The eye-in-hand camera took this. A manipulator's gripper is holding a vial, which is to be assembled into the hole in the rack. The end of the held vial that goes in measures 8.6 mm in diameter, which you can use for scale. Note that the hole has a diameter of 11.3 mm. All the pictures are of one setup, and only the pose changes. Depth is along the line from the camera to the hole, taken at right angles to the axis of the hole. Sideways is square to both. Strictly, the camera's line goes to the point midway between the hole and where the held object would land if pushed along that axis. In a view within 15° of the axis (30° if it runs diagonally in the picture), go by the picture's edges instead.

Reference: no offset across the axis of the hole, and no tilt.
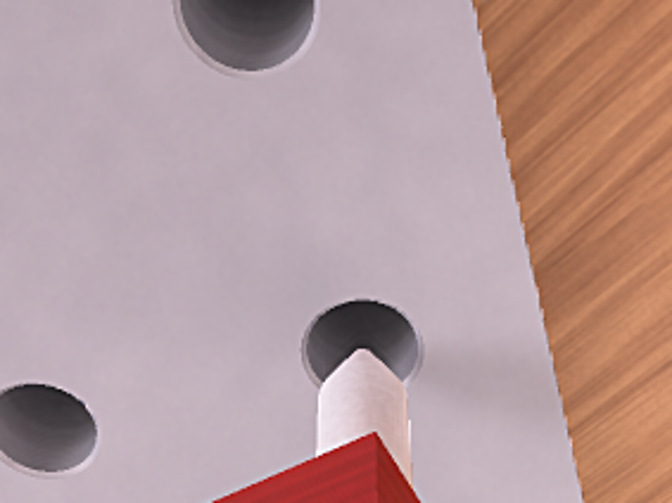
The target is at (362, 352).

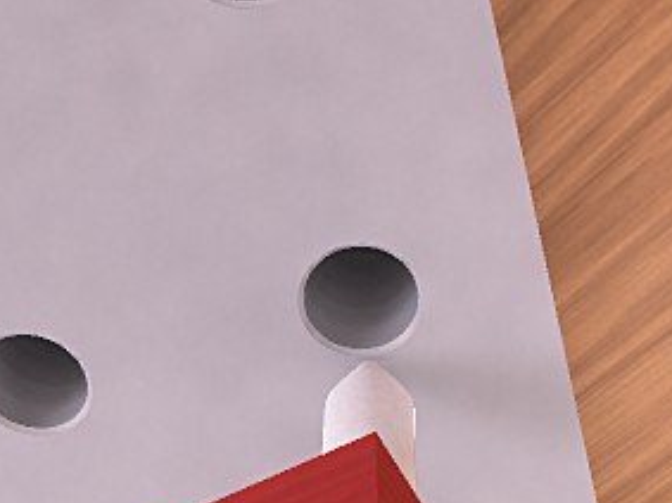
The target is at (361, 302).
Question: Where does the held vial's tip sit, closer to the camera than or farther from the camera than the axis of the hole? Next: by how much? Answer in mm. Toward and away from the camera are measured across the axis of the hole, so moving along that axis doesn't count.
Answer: farther, 7 mm
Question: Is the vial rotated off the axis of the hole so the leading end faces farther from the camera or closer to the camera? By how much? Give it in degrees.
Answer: farther, 1°
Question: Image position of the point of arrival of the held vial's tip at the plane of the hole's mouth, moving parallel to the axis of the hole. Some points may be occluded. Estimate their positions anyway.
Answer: (369, 365)

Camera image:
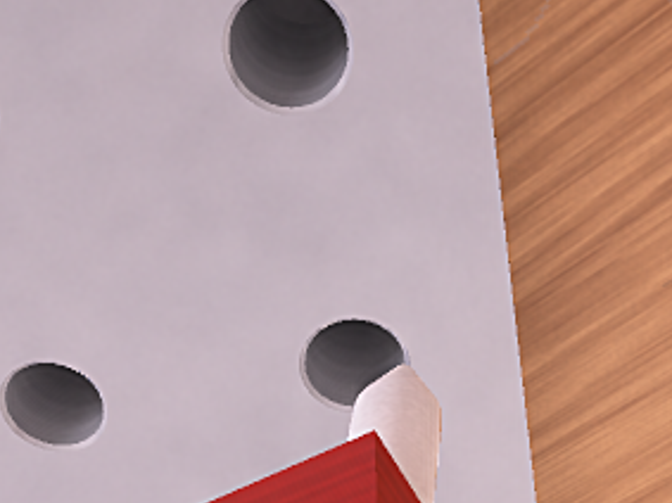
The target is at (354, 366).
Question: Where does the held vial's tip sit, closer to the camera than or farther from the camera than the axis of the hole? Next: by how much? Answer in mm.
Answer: closer, 7 mm
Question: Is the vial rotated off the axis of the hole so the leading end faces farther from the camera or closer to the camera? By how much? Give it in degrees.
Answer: farther, 1°
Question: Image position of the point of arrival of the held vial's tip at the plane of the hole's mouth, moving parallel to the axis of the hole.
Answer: (404, 312)

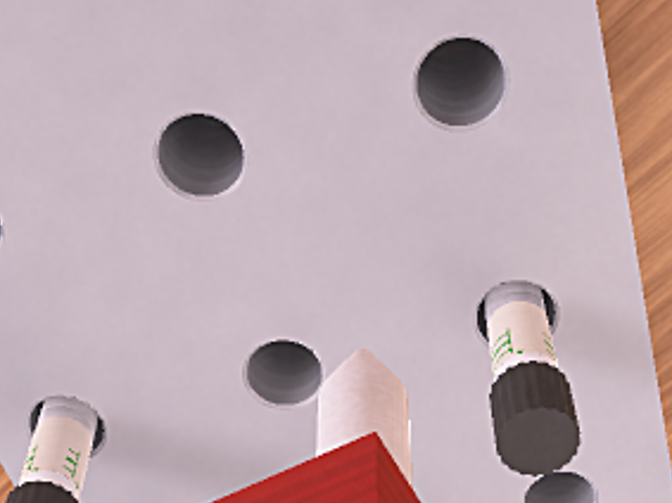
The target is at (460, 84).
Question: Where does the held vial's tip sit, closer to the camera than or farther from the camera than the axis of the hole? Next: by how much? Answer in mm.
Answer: farther, 5 mm
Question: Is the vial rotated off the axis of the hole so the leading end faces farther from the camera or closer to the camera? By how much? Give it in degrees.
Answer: 0°
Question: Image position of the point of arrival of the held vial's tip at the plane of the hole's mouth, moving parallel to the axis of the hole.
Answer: (360, 135)

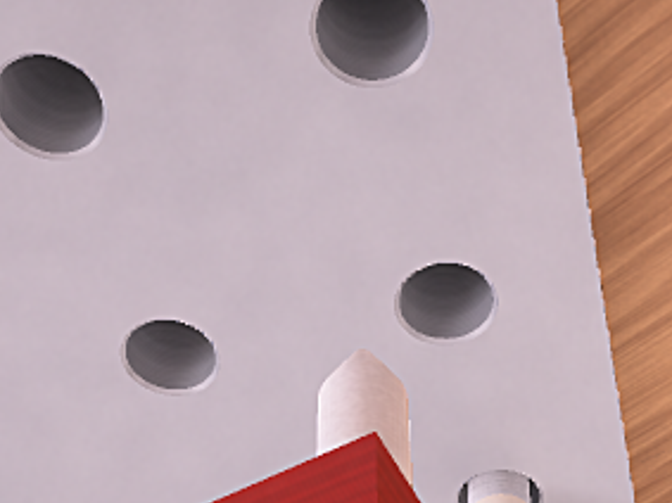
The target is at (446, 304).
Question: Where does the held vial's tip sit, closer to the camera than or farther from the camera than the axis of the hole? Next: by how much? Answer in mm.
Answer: closer, 13 mm
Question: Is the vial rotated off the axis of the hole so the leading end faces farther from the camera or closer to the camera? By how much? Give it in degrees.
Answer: farther, 8°
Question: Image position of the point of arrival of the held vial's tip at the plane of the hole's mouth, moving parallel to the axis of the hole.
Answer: (367, 213)

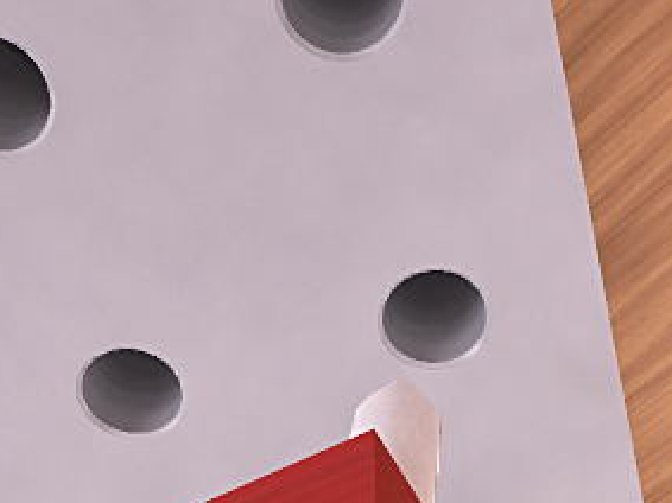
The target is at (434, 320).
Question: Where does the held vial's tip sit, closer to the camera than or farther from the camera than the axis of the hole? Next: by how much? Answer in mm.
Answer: farther, 1 mm
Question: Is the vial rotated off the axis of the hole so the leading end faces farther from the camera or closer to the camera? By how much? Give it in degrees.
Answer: farther, 3°
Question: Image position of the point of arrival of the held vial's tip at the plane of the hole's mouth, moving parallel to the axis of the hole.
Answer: (400, 328)

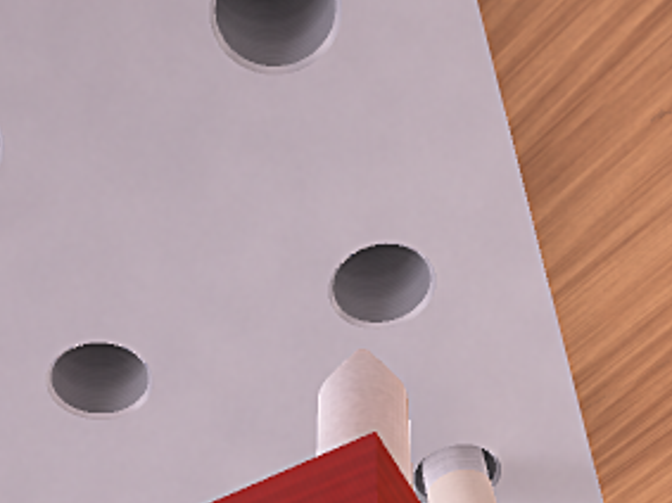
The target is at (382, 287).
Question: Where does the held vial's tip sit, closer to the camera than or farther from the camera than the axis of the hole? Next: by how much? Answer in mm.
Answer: closer, 8 mm
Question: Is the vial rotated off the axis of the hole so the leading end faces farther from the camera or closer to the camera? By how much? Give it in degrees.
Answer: farther, 11°
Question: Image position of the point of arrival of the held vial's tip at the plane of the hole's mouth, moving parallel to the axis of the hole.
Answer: (337, 236)

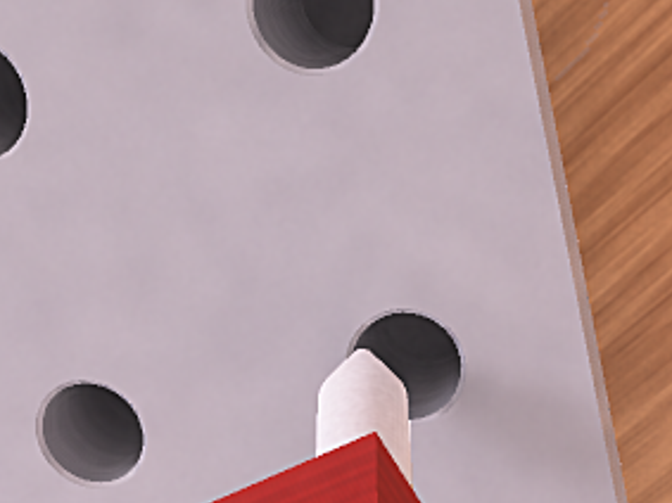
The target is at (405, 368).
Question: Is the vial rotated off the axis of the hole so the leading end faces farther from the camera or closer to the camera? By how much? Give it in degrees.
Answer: closer, 11°
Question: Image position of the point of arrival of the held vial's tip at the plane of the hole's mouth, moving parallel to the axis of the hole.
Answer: (365, 352)
